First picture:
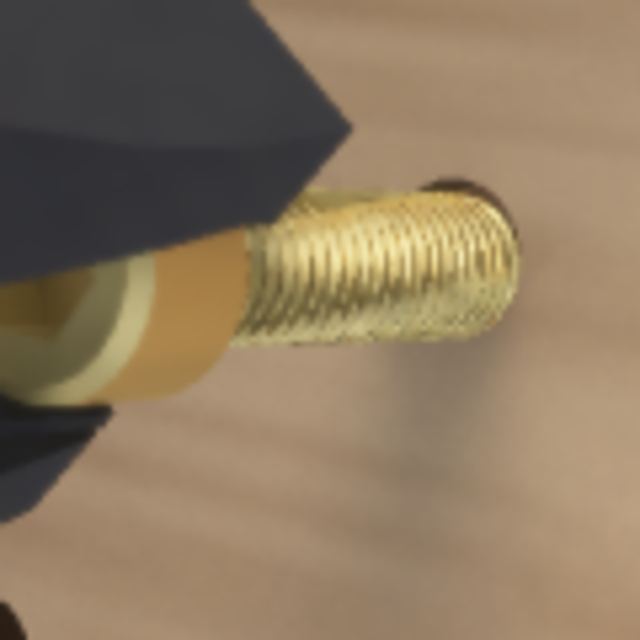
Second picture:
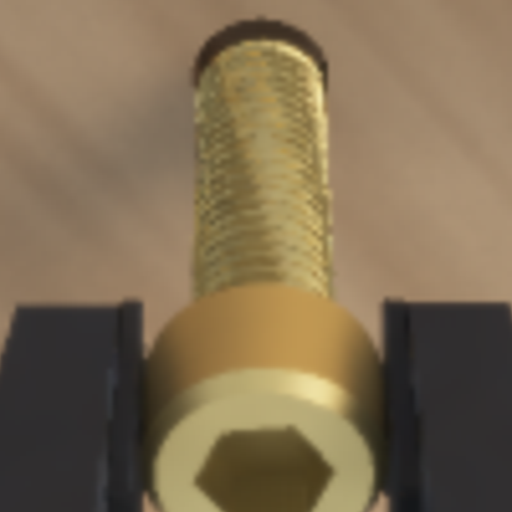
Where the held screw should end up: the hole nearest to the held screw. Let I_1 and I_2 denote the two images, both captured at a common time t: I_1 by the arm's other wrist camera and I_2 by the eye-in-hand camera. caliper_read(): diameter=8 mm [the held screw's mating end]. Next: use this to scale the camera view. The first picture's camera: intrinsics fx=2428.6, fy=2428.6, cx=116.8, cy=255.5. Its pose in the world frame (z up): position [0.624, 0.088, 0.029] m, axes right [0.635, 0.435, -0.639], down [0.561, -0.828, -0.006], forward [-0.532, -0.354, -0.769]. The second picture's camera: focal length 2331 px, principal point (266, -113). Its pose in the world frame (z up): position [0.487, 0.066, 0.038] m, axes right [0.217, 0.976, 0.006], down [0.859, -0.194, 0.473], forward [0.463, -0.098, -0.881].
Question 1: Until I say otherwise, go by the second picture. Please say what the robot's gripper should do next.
Shift the held screw 0.8 mm closer to the camera. Then slide it straight in.
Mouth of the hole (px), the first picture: (451, 256)
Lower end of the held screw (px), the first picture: (459, 266)
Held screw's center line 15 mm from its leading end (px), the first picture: (299, 265)
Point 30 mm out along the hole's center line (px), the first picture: (96, 252)
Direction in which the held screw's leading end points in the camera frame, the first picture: [0.64, 0.01, 0.77]
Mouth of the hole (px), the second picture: (260, 77)
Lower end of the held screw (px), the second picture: (261, 89)
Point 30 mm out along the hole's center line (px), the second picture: (262, 396)
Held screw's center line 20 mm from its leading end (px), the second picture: (262, 289)
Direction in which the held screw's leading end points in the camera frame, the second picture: [-0.01, -0.47, 0.88]
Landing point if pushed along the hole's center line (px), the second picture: (261, 88)
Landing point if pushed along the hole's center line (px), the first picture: (461, 266)
